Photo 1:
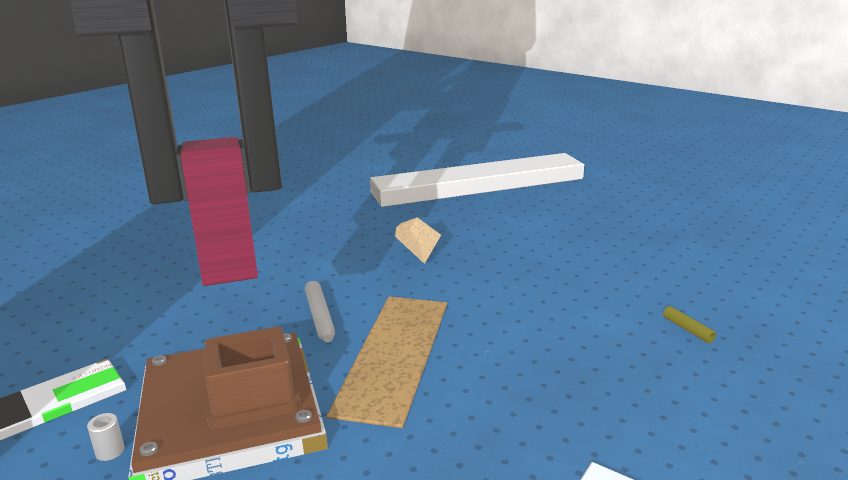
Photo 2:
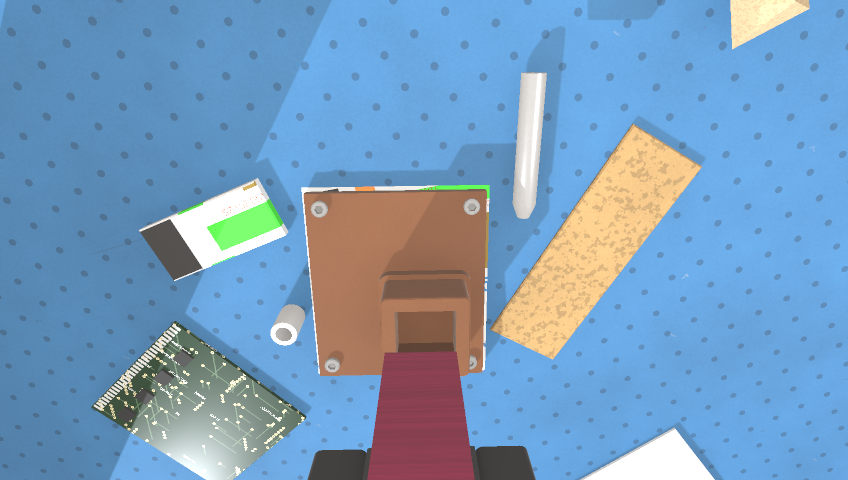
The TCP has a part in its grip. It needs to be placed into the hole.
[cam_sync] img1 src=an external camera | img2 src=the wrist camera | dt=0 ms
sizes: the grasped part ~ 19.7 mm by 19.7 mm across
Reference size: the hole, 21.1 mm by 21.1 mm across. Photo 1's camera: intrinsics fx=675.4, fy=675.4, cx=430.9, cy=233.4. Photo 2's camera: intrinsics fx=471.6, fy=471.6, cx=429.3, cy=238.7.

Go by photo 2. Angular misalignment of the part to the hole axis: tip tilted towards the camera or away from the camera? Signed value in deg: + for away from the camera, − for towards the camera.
0

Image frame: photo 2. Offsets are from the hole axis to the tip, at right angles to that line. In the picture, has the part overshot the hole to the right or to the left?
It has overshot to the left.

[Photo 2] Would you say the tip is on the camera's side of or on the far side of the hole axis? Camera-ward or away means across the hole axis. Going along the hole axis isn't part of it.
Camera's side

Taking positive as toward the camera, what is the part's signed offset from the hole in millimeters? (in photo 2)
+4.1 mm
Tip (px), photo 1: x=230, y=272
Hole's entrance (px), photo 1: x=245, y=349
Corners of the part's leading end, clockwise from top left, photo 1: x=204, y=267, x=253, y=260, x=256, y=278, x=204, y=286
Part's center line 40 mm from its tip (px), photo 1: x=214, y=171
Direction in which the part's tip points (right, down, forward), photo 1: [0.04, 0.94, 0.35]
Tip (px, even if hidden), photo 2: x=421, y=381
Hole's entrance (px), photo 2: x=425, y=339
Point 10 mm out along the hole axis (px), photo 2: x=426, y=354
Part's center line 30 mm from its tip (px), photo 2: x=421, y=461
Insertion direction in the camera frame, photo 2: [-0.02, -0.29, 0.96]
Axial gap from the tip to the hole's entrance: 31.4 mm
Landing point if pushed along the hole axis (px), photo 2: x=421, y=328
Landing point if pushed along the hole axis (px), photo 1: x=241, y=345

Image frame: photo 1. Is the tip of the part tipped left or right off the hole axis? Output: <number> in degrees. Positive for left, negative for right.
0

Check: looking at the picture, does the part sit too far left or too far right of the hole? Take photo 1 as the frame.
Too far left
